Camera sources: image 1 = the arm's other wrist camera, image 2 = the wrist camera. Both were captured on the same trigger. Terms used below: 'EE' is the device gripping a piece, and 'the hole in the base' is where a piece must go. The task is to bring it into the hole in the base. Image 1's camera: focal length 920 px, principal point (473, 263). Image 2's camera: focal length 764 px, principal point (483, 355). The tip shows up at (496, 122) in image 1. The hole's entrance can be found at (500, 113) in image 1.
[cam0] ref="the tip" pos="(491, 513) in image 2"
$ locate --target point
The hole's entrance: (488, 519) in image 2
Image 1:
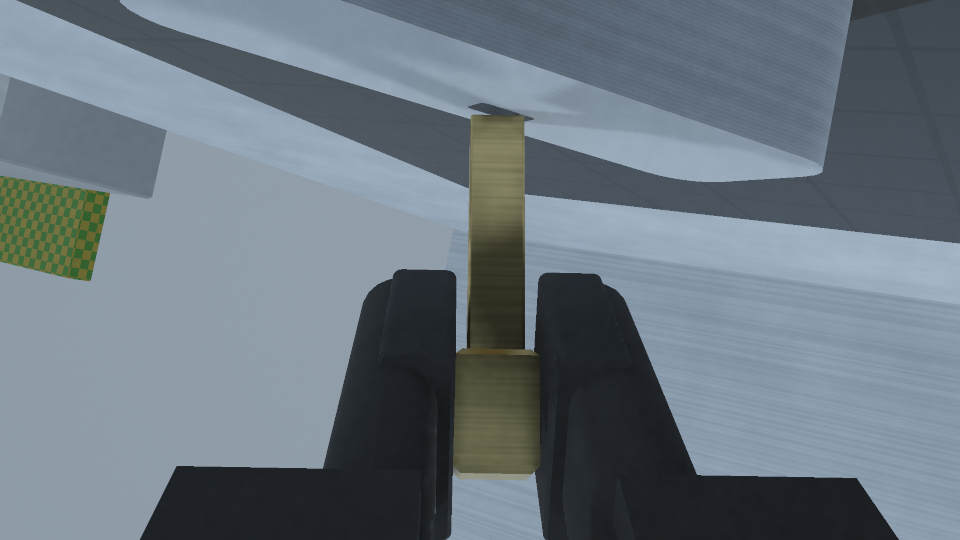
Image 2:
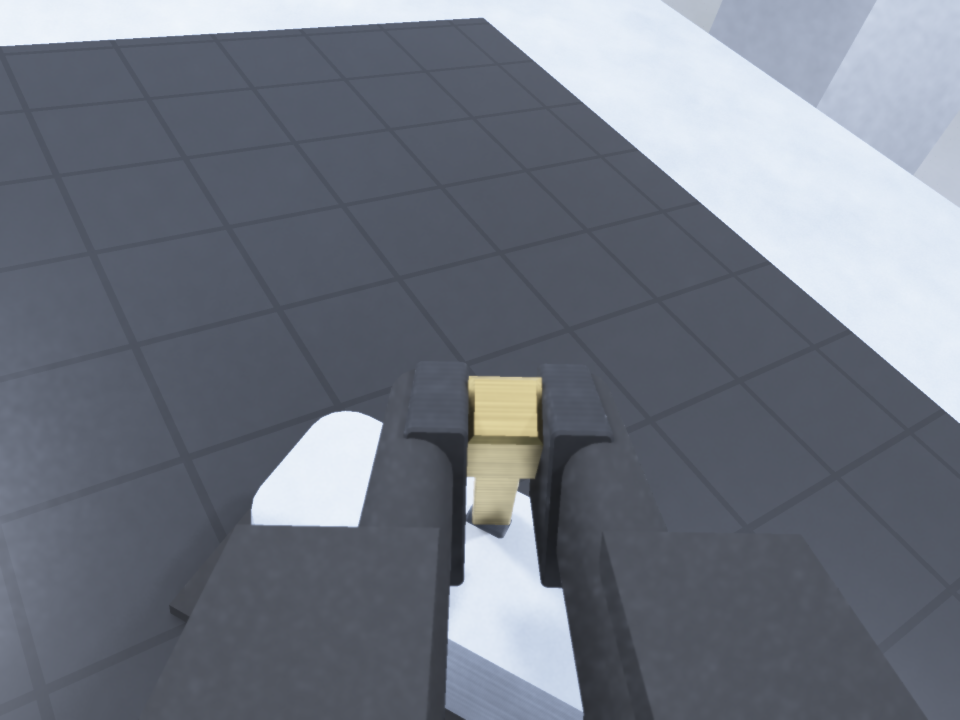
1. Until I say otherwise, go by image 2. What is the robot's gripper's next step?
Tilt the piece's back end 4.2 deg right and 17.7 deg to the far side, pivoting on its tip. Twist it 25.8 deg clockwise, as seen from its back end. Move the piece 0.8 mm to the near side. Then push it straight in.
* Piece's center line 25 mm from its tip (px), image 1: (495, 278)
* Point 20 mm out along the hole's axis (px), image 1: (475, 240)
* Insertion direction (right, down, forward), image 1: [0.20, -0.98, 0.05]
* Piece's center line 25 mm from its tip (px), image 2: (496, 471)
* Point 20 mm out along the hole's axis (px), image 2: (510, 465)
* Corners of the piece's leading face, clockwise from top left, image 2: (472, 501), (510, 501), (510, 525), (471, 524)
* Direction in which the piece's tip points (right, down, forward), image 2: [-0.03, 0.48, 0.87]
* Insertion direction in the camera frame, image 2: [-0.21, 0.68, 0.70]
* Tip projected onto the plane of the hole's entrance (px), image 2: (489, 516)
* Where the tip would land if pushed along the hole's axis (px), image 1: (498, 113)
